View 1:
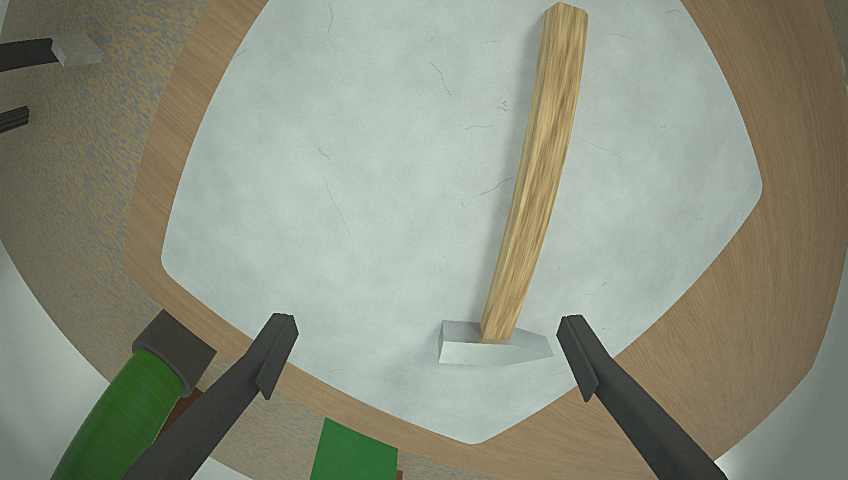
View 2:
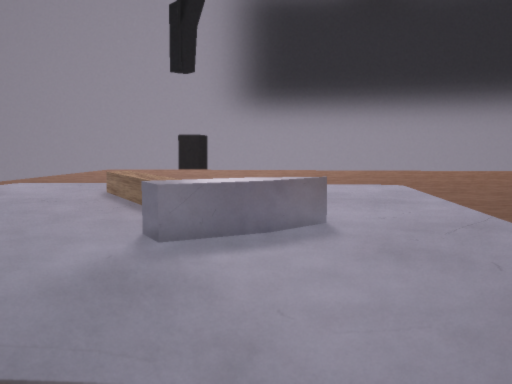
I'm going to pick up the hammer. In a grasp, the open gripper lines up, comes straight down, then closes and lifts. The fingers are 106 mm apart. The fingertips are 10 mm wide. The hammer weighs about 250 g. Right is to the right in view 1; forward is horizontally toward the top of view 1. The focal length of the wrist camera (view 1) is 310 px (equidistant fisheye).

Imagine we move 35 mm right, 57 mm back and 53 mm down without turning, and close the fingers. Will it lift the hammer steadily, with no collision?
No.

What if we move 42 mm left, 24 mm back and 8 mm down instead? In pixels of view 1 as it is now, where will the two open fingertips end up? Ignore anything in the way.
(240, 341) and (451, 357)

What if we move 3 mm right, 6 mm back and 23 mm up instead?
(287, 376) and (579, 376)
